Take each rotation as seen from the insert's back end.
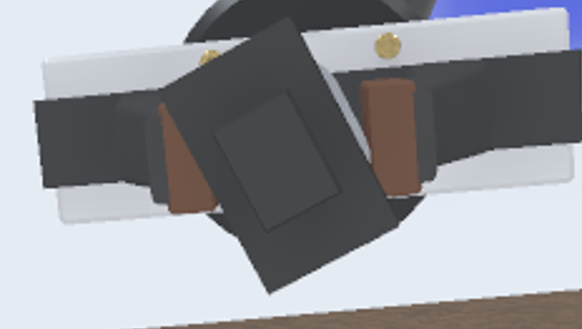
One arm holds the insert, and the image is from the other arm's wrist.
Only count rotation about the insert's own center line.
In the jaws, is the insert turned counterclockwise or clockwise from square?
clockwise
